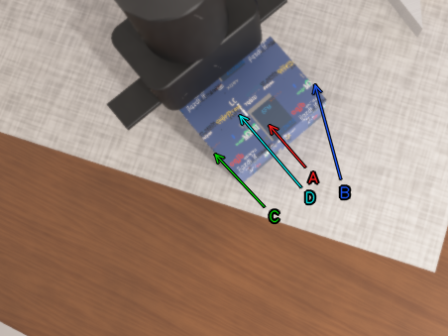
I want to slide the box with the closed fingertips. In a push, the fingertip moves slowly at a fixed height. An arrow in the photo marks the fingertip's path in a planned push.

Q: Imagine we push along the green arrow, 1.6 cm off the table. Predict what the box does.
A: It slides, and turns clockwise by about 35° (seen from above).
